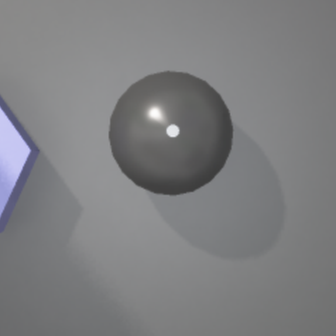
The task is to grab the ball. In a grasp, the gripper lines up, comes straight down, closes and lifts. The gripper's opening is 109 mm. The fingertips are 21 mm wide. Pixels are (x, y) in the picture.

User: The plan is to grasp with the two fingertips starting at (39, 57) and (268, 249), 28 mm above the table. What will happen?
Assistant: It's held firmly, and lifts cleanly.
